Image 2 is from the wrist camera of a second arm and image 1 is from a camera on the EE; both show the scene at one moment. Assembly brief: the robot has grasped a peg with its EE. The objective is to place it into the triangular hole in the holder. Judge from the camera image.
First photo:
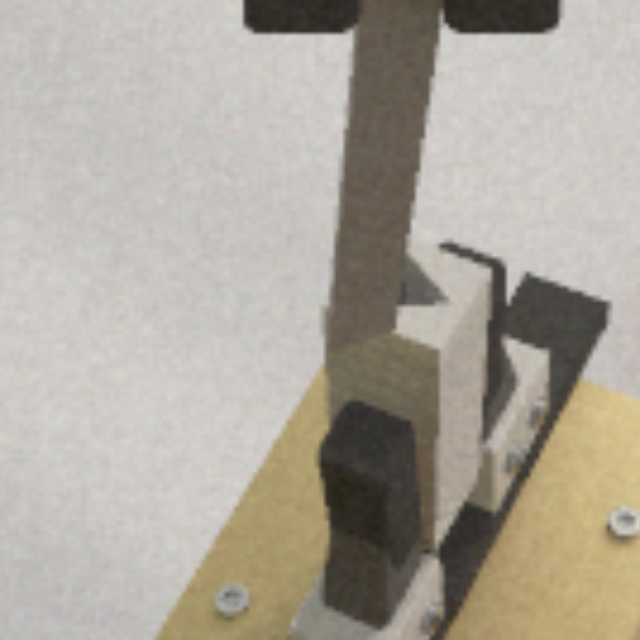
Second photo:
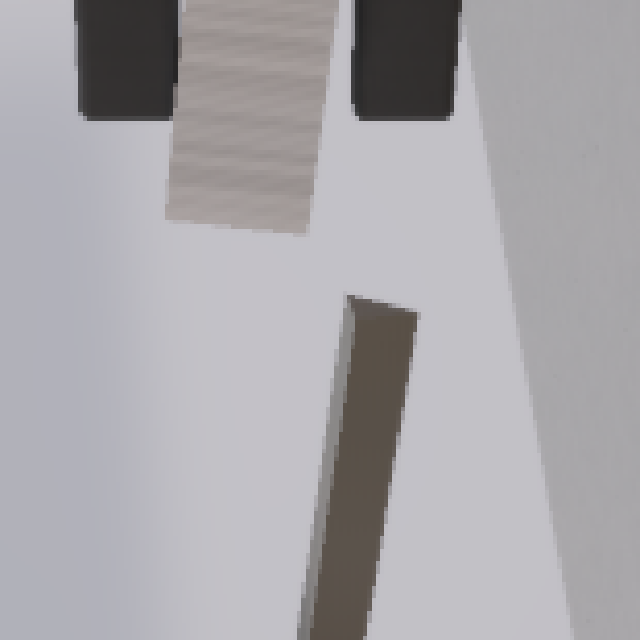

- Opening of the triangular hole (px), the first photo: (407, 286)
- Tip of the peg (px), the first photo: (350, 326)
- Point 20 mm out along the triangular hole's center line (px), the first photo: (407, 152)
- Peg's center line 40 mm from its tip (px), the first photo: (384, 22)
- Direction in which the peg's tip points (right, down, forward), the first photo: [-0.04, 0.59, 0.81]
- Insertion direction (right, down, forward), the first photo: [0.05, 0.62, 0.78]
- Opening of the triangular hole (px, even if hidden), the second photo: (237, 200)
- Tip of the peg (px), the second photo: (373, 308)
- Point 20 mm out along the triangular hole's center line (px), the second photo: (216, 392)
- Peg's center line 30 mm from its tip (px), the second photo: (331, 586)
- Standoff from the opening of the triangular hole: 9.0 mm
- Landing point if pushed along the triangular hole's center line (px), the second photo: (388, 218)
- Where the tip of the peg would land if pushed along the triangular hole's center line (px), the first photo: (353, 381)

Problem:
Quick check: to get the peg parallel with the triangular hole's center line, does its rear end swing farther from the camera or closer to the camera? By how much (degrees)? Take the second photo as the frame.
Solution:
Farther, 5.9 degrees

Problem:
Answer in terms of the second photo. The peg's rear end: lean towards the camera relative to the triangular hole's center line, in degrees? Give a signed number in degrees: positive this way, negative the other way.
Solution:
5.9

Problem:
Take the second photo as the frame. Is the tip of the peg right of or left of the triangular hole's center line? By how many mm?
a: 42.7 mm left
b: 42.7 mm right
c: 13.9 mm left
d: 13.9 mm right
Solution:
d

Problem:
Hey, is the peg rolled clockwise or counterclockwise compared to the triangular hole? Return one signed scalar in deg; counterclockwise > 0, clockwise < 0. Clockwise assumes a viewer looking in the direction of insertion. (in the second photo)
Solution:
26.3
